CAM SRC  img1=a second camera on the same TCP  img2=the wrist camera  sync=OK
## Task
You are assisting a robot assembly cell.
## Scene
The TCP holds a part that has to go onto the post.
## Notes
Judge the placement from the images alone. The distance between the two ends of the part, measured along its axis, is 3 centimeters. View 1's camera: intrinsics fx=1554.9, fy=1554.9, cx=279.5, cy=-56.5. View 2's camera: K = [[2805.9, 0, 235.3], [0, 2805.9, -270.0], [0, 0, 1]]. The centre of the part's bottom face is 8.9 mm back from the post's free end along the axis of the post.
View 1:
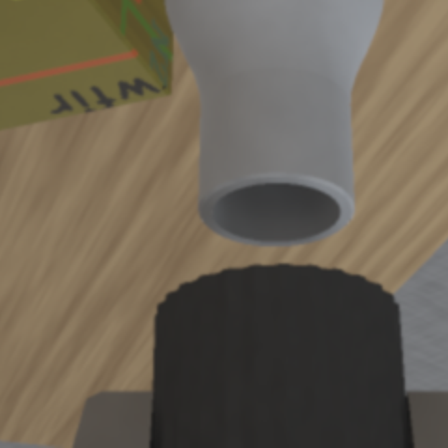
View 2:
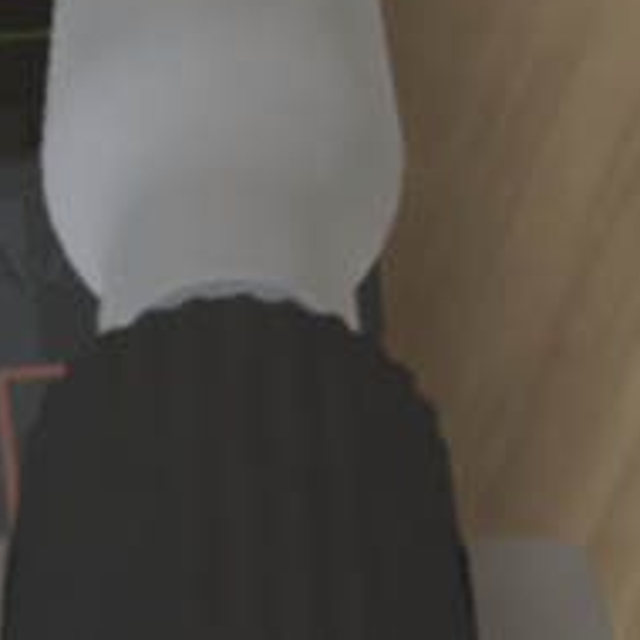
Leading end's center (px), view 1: (277, 316)
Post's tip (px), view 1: (276, 213)
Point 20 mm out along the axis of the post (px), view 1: (278, 445)
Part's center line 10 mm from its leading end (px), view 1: (279, 436)
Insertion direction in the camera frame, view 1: [-0.01, -0.80, 0.60]
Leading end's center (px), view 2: (234, 481)
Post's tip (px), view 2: (230, 391)
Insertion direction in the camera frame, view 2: [-0.02, -0.34, 0.94]
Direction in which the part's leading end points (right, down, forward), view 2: [-0.01, -0.34, 0.94]
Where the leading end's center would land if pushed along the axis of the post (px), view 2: (230, 375)
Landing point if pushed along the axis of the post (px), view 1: (276, 218)
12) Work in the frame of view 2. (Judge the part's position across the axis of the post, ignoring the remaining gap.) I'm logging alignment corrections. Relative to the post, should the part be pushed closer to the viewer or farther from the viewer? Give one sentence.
It should be pushed farther from the viewer.
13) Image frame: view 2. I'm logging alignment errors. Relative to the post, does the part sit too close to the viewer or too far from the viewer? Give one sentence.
It sits too close to the viewer.
